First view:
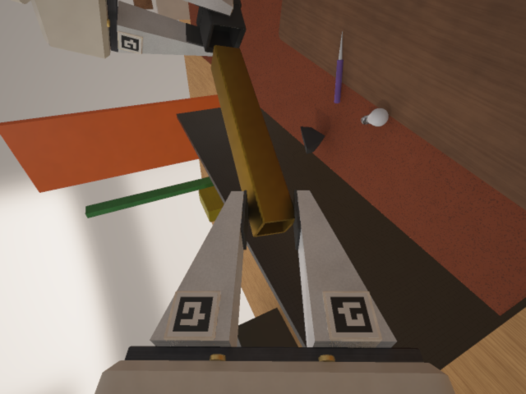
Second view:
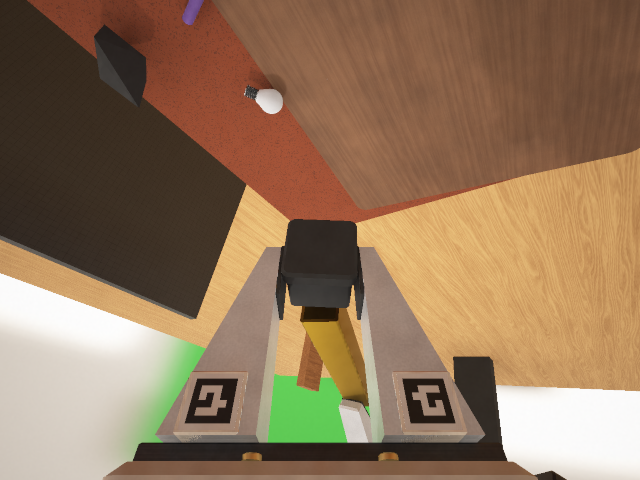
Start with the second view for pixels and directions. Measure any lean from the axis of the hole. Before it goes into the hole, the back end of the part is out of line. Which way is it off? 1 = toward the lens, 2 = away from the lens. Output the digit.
1

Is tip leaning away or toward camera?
away

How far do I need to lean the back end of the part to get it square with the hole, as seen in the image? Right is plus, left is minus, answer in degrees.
-12.6°

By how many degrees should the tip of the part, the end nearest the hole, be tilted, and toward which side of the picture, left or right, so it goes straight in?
12.6° to the right

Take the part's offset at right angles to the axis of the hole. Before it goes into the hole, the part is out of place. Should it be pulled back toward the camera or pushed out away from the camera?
Pushed out
